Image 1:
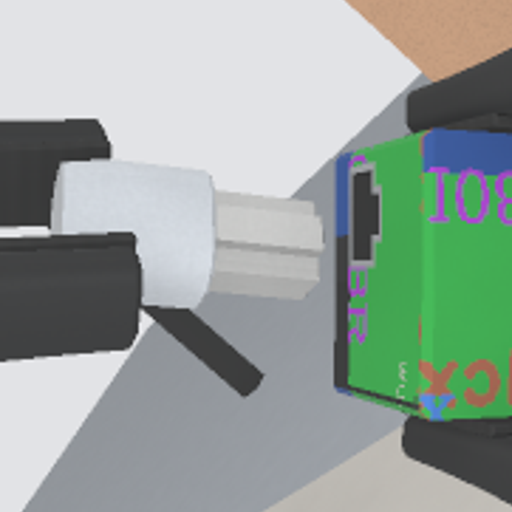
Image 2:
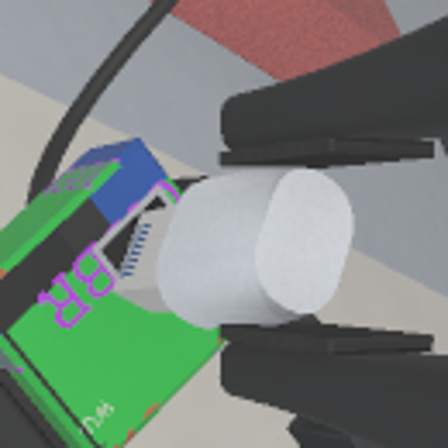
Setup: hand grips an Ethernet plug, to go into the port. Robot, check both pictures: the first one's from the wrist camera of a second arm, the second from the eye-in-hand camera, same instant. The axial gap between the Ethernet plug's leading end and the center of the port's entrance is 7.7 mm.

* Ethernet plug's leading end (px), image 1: (309, 251)
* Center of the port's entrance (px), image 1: (362, 215)
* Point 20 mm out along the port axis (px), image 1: (222, 212)
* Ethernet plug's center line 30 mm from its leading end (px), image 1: (90, 228)
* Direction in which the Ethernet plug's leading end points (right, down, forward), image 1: [0.98, 0.09, 0.18]
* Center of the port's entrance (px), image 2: (144, 241)
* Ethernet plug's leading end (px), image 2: (145, 262)
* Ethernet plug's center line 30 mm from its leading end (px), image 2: (281, 243)
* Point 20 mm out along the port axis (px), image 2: (216, 235)
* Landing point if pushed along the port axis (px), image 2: (119, 263)
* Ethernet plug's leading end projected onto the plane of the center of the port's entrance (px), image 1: (361, 252)
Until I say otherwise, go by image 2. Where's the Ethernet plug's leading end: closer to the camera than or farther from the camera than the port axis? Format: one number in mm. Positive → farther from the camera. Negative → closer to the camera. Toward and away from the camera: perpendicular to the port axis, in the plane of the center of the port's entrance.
-4
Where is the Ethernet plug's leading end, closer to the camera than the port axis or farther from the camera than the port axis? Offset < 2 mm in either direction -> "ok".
Closer
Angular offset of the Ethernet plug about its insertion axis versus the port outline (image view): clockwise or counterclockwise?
counterclockwise
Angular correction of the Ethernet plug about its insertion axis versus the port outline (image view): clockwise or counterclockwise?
clockwise
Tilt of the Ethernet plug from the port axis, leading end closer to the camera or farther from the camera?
Closer
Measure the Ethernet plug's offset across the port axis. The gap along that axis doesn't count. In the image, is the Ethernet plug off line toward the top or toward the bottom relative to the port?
Toward the bottom
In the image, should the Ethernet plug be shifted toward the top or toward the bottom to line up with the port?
Toward the top
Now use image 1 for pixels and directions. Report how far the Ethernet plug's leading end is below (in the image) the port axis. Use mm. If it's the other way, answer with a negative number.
+5
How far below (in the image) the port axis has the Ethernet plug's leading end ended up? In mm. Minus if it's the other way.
+5
